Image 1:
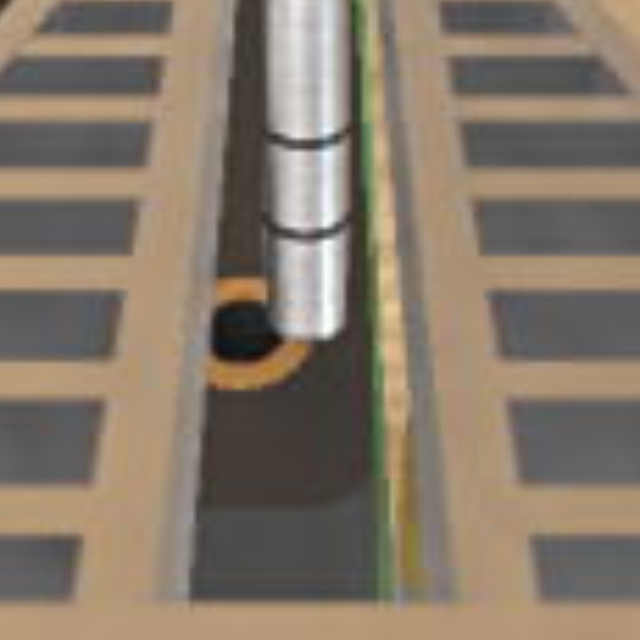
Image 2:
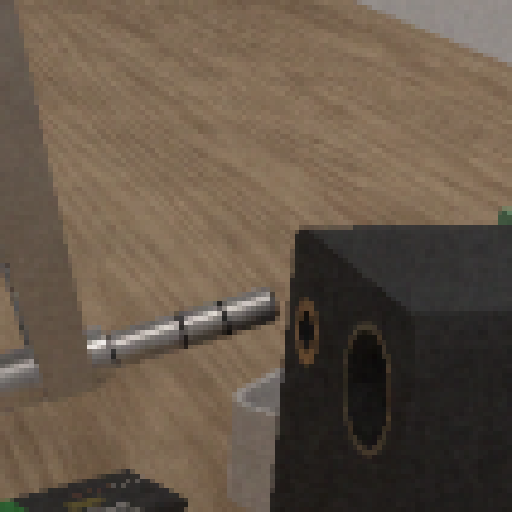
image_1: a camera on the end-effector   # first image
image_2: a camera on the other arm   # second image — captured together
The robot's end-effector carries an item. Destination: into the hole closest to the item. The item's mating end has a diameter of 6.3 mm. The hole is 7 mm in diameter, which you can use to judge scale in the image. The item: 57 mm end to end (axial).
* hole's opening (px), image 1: (243, 331)
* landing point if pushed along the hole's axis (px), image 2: (298, 302)
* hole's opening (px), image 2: (306, 331)
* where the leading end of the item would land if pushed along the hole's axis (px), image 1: (307, 365)
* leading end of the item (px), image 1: (306, 326)
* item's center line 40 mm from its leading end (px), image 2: (51, 369)
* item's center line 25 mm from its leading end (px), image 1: (306, 28)
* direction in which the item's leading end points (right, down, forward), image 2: [0.95, -0.29, 0.09]

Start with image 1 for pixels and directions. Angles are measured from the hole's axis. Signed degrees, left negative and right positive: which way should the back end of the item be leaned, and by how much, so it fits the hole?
-2.5°

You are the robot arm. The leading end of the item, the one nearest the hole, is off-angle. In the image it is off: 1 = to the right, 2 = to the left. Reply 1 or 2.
2
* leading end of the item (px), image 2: (275, 303)

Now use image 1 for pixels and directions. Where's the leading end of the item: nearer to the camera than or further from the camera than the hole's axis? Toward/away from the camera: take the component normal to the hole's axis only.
nearer
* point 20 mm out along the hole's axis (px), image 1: (232, 144)

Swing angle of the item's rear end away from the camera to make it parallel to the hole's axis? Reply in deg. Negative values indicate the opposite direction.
-16.2

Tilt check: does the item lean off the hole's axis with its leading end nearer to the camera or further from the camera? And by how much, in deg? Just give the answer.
nearer, 16.2 degrees

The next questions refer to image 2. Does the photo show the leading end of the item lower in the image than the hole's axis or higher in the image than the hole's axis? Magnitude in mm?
higher, 5.0 mm
